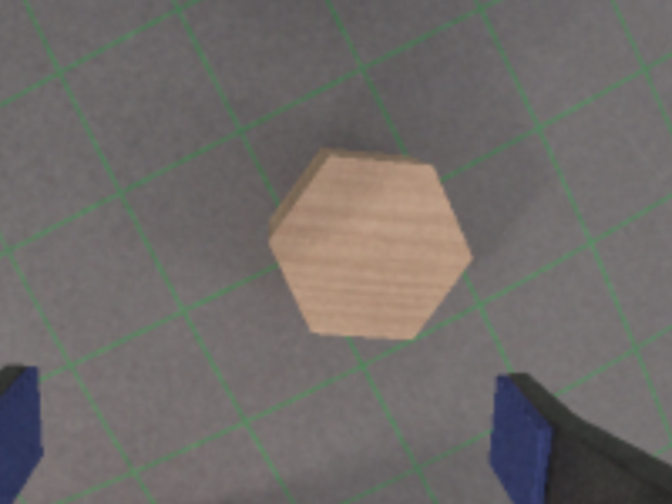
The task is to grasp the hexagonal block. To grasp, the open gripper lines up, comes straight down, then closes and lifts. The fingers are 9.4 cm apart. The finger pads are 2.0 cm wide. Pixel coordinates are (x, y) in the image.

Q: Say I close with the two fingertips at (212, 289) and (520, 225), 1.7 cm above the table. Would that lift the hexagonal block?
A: Yes.
